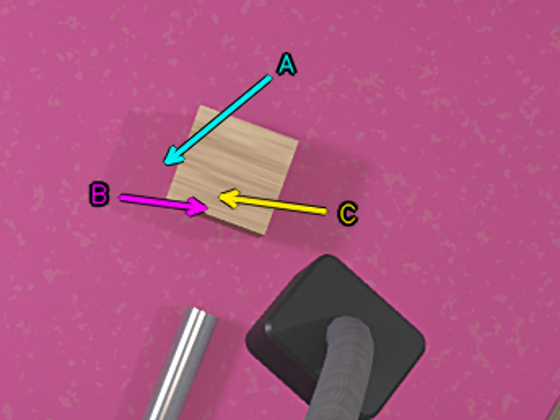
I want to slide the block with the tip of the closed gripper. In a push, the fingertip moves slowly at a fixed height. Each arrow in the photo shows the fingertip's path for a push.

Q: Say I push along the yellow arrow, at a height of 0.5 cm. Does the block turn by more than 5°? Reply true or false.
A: true
